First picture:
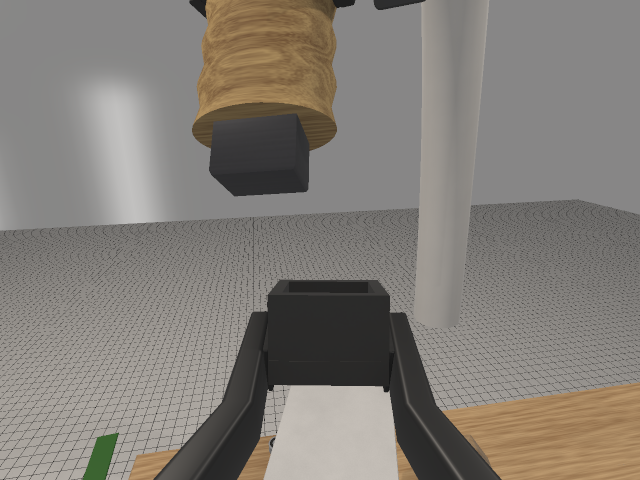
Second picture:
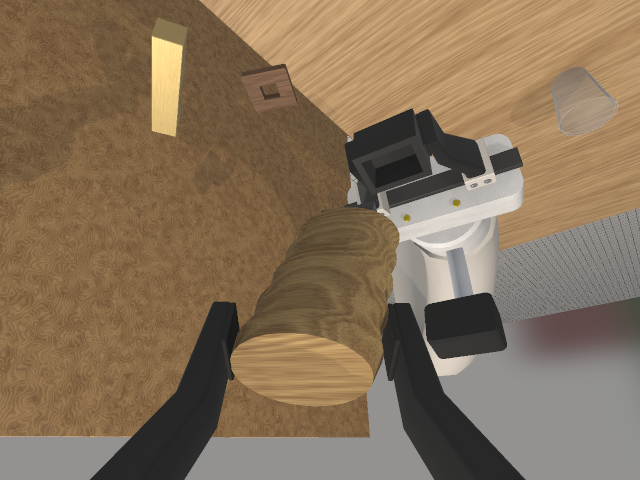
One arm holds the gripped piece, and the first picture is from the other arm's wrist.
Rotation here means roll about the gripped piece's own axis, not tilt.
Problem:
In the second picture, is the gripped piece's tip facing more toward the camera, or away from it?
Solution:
Away

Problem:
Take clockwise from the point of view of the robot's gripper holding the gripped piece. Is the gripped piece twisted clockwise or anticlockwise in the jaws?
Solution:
Anticlockwise

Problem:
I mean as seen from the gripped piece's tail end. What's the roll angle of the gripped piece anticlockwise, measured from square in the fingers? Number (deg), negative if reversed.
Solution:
19

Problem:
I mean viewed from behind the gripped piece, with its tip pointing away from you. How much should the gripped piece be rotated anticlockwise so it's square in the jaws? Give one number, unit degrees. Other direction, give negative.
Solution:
-19

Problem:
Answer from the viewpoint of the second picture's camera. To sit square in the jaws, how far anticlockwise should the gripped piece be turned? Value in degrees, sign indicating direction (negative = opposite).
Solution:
-19
